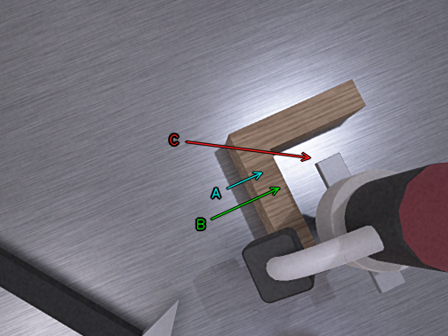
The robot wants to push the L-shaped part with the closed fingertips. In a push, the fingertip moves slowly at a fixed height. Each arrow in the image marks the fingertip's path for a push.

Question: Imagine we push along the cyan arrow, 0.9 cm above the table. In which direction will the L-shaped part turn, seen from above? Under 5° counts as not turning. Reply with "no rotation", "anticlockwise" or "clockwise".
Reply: no rotation
